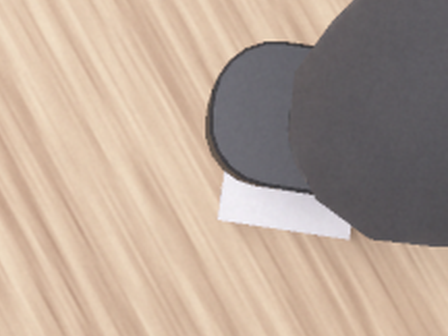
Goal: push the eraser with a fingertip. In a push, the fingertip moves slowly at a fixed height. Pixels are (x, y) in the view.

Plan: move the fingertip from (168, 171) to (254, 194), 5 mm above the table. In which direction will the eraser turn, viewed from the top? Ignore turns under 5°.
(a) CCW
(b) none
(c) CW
b
